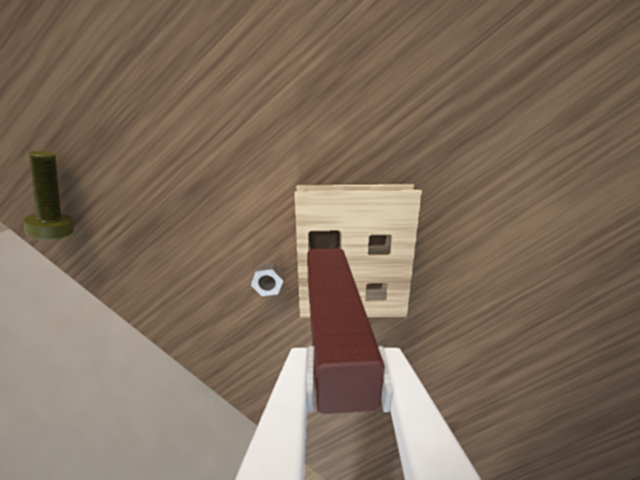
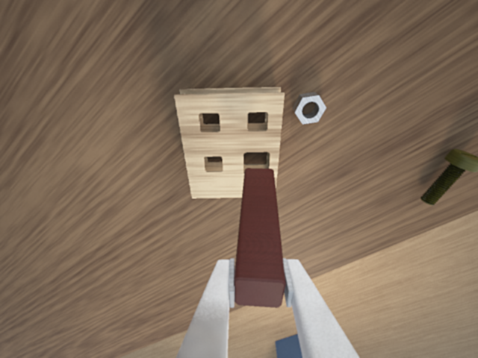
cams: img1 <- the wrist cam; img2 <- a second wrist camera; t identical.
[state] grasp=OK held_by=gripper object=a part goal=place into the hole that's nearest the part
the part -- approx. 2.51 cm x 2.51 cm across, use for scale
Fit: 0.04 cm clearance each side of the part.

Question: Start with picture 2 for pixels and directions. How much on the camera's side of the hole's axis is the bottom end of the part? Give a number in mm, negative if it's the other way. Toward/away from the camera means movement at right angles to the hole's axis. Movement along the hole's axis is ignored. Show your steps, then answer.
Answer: Picture 2: tip at (258,179), hole at (256,163)
Picture 1: tip at (325,265), hole at (324,246)
Let g be the gap along the axis, d the offset away from picture 2's camera, and s the offset to the right in picture 2
s ≈ 0.1 mm
In picture 2 it looks 14.3 mm out along the axis: 0.51 g + 0.86 d = 14.3
In picture 1 it looks 13.1 mm out along the axis: 0.4 g - 0.91 d + 0.1 s = 13.1
Solving: g = 30.0 mm, d = -1.2 mm
=> 1.2
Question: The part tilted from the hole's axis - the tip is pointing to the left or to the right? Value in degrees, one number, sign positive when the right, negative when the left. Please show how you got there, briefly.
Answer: Tip at (258,179)
50 mm back along its center line: (258,220)
If it were straight, that would be at (264,220)
The difference has a component of 5.3 px to the left
At about 1.44 px/mm, that's 5.3 / 1.44 = 3.7 mm
Its rear end leans asin(3.7 / 50) = 4° that way, so its tip points to the right
=> 4
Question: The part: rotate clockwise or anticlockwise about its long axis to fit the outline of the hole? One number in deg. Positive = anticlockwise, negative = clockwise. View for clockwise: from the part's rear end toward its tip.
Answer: 1
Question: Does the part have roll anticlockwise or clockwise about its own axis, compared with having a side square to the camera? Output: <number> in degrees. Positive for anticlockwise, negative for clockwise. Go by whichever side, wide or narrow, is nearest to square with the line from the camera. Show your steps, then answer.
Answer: Across its tip, its midline runs from (245,179) to (272,180)
Square to the camera, that would run from (245,179) to (272,179)
So it's rolled about 2° clockwise
=> -2
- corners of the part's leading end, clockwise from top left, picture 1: (308,250), (342,249), (341,279), (308,280)
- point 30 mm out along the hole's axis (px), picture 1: (325,263)
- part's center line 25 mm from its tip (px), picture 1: (329,283)
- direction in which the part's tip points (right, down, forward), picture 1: [-0.07, -0.38, 0.92]
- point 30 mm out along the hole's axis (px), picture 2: (258,180)
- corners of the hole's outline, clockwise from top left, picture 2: (243,152), (270,151), (268,174), (243,175)
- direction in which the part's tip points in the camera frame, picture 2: [0.07, -0.56, 0.82]
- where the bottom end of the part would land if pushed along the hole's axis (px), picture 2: (256,162)
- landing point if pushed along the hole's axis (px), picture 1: (324,247)
